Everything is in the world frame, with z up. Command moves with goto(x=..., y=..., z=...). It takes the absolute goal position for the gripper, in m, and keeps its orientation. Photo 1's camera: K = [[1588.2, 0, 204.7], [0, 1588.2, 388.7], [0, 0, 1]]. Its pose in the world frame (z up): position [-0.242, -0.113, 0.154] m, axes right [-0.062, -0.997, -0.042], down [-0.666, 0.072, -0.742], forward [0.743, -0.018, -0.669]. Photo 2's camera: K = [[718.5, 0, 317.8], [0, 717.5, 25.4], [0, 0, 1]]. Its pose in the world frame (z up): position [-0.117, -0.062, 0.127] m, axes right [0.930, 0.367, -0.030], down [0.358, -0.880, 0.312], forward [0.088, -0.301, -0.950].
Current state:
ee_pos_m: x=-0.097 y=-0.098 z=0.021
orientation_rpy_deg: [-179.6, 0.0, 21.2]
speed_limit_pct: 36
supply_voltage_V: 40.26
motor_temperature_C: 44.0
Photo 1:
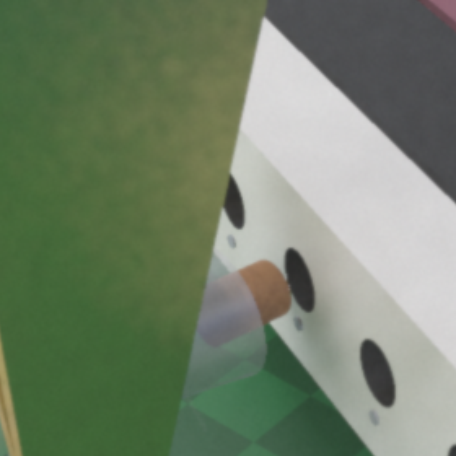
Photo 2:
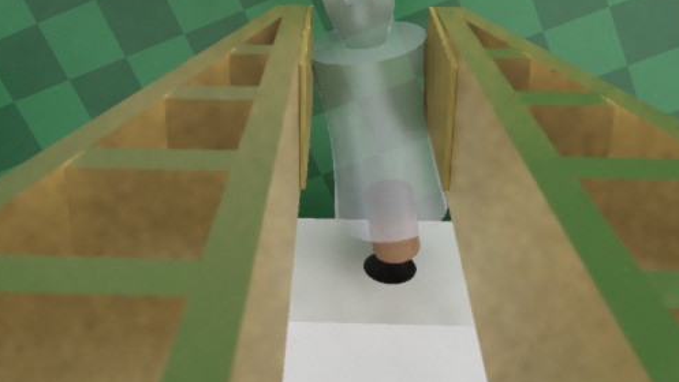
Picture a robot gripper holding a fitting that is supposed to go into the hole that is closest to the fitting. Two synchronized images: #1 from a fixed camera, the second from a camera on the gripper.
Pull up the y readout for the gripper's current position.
-0.098 m

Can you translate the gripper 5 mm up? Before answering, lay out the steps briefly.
Now at x=-0.097 y=-0.098 z=0.021
Move by x=0.000 y=0.000 z=0.005
x: -0.097 + 0.000 = -0.097
y: -0.098 + 0.000 = -0.098
z: 0.021 + 0.005 = 0.026
=> goto(x=-0.097, y=-0.098, z=0.026)

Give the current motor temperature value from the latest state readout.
44.0 C

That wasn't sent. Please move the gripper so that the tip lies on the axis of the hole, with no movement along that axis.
goto(x=-0.098, y=-0.098, z=0.022)
